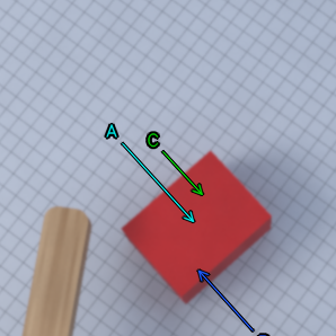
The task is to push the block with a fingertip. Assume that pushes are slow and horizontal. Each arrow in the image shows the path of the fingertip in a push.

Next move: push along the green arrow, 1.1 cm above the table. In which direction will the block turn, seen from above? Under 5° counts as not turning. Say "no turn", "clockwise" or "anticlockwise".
clockwise
